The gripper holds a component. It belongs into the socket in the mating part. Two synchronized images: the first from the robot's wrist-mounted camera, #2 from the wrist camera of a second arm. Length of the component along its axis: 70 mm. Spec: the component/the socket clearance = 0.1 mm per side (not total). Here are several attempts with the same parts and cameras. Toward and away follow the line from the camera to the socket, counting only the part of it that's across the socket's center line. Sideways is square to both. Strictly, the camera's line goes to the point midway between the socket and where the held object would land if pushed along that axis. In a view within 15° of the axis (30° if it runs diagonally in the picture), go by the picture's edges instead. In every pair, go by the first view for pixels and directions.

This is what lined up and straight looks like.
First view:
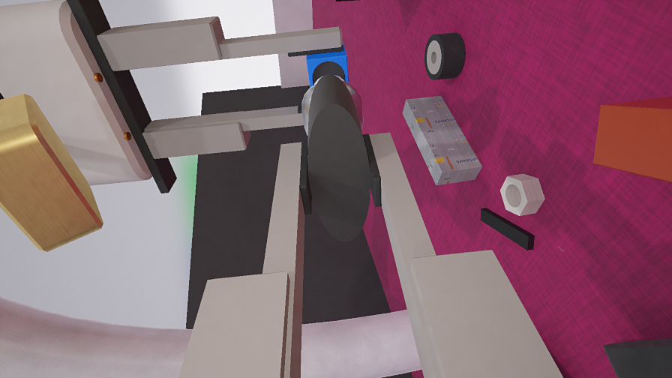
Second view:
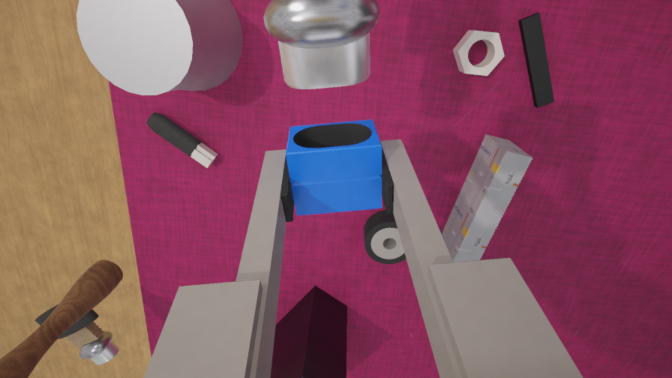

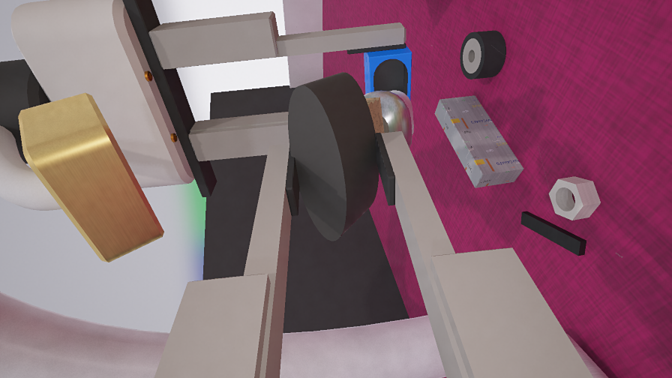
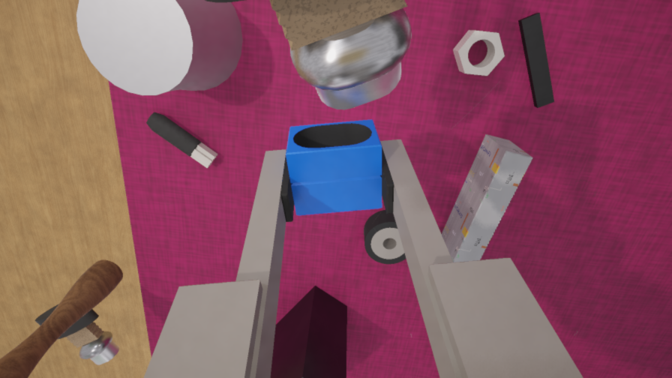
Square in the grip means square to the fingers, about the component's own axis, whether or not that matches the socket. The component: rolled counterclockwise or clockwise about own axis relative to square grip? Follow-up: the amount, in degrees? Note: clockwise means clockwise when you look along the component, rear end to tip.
Counterclockwise, 4 degrees

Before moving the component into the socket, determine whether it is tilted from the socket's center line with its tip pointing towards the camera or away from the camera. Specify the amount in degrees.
Away, 24 degrees
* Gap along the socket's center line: 16.8 mm
